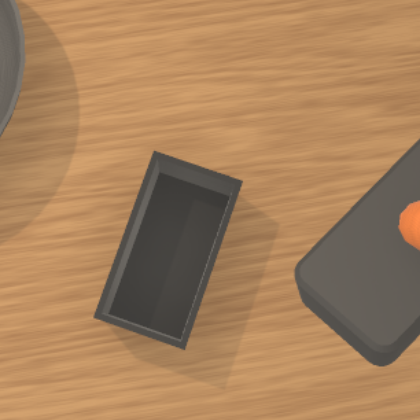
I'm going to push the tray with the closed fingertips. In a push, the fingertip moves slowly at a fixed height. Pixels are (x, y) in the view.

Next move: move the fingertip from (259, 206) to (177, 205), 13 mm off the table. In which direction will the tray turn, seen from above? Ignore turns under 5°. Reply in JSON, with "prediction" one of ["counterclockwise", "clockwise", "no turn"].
{"prediction": "counterclockwise"}

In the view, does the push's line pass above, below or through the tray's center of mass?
Above it

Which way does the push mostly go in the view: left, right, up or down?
left
